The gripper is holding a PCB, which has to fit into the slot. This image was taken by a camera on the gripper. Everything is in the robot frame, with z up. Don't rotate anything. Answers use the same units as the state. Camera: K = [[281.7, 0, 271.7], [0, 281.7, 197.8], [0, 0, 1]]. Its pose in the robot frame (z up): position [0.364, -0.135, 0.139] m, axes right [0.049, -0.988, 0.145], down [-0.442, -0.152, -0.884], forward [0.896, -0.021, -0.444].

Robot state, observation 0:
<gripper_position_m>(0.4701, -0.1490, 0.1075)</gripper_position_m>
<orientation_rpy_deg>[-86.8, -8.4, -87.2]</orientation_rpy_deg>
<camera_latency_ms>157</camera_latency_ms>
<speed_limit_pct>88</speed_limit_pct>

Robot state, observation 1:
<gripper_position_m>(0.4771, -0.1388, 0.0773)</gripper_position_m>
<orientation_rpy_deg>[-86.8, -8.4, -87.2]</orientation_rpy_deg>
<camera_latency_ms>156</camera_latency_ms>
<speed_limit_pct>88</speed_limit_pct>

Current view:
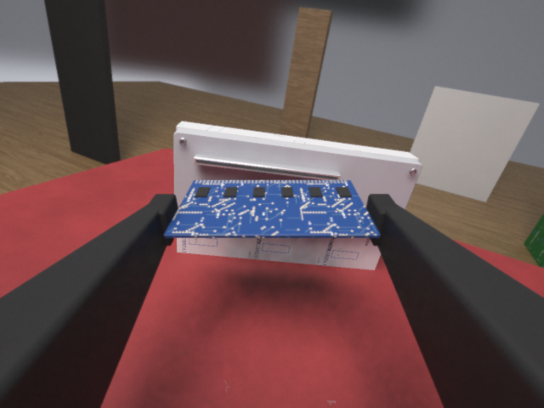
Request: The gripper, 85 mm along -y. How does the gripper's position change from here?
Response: (0.0000, -0.0850, 0.0000)
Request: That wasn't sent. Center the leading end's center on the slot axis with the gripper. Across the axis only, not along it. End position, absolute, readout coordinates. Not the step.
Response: (0.4770, -0.1374, 0.0772)
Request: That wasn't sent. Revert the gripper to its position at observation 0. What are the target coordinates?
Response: (0.4701, -0.1490, 0.1075)
